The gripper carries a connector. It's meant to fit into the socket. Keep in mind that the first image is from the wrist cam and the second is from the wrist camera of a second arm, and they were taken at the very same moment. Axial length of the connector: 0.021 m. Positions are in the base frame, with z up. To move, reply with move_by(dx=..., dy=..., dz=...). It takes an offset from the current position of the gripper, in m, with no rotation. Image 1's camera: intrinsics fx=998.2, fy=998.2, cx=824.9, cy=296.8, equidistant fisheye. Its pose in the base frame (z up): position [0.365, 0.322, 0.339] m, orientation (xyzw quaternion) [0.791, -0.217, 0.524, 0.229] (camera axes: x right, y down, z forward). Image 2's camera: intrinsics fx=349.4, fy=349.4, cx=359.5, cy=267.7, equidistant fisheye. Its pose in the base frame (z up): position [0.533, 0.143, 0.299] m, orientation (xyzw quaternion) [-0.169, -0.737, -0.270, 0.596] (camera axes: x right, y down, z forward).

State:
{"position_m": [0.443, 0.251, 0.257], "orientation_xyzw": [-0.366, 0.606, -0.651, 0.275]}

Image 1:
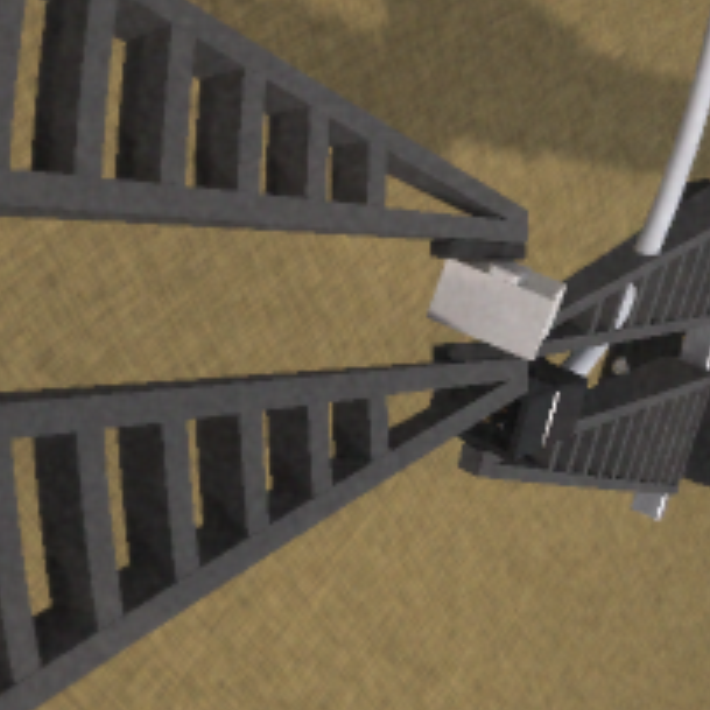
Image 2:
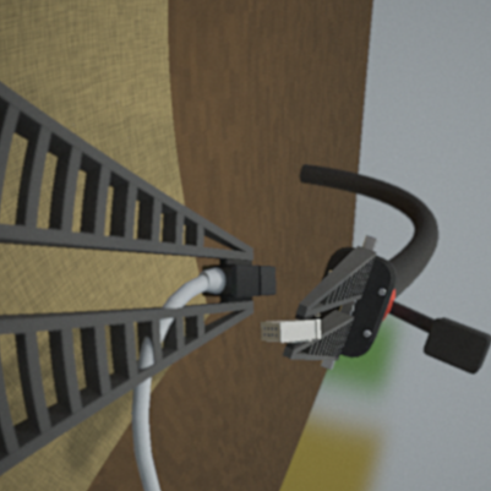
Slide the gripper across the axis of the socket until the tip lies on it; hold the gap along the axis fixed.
move_by(dx=-0.012, dy=-0.015, dz=-0.007)
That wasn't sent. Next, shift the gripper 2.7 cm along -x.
move_by(dx=-0.027, dy=0.000, dz=0.000)
